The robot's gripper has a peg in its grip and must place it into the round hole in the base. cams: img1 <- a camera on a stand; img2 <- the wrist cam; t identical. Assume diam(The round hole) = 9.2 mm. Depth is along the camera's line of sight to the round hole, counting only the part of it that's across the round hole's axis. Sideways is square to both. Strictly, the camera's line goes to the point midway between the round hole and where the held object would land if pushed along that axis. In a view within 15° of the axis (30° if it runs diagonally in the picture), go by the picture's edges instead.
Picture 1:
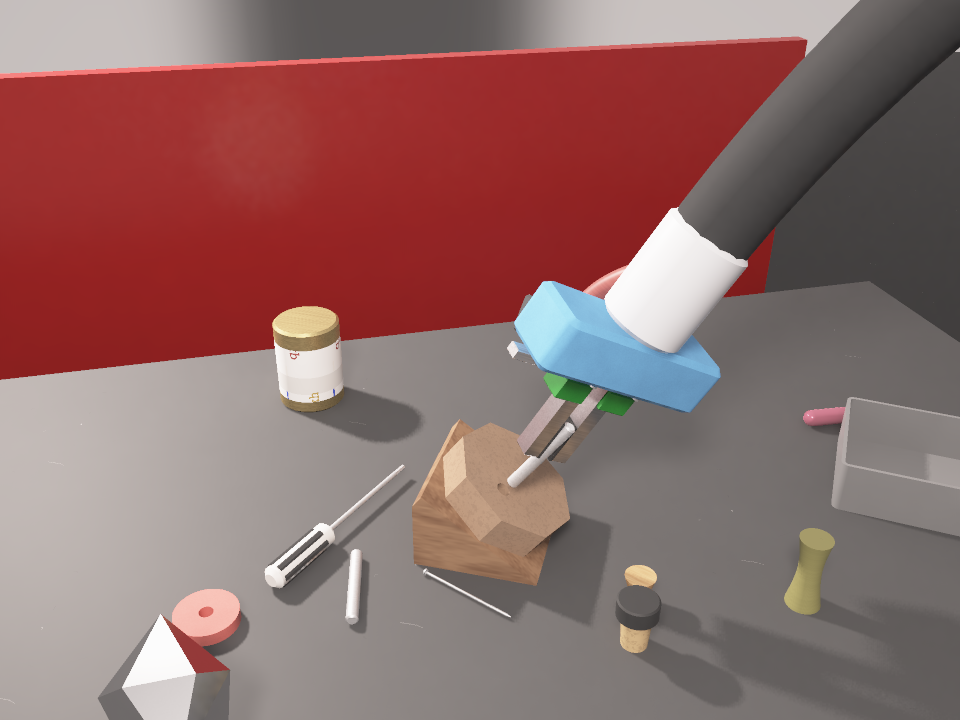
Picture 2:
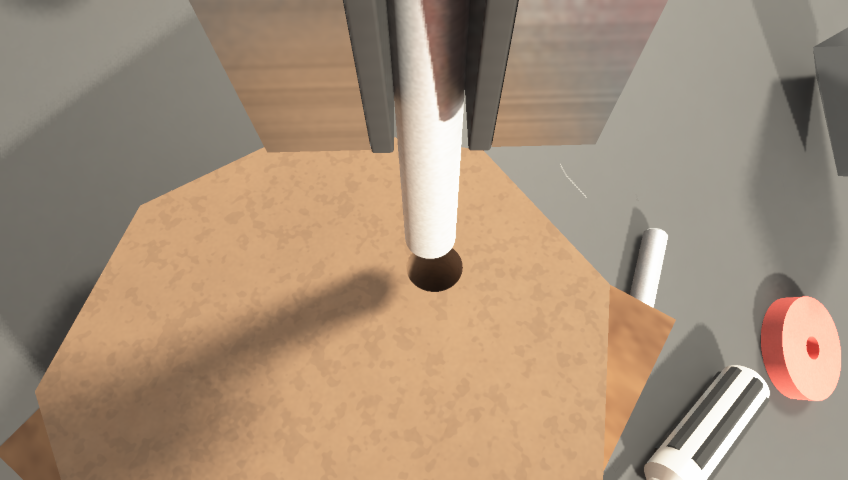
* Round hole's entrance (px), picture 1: (503,489)
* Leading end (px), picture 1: (511,483)
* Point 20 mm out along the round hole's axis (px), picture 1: (522,471)
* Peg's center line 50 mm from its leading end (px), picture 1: (561,435)
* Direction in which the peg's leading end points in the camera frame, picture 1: [-0.57, 0.63, 0.52]
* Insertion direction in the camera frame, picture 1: [-0.57, 0.63, 0.52]
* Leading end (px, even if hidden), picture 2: (430,240)
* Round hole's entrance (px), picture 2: (434,266)
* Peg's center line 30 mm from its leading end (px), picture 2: (429,93)
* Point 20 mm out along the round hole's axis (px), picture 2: (434,193)
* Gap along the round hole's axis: 7.4 mm
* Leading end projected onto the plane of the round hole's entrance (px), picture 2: (430,264)
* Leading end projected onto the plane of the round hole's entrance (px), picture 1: (504,490)
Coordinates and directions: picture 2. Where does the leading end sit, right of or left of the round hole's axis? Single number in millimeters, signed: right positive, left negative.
-0.6
